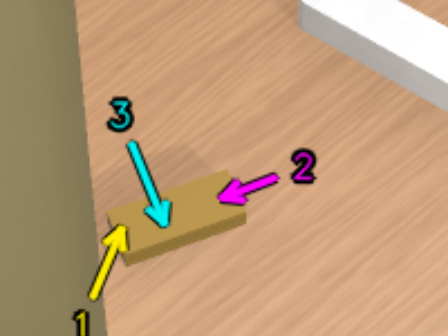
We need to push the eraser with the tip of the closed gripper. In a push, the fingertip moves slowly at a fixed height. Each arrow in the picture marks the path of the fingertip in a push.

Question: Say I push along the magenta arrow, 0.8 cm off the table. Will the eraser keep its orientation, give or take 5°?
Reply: Yes
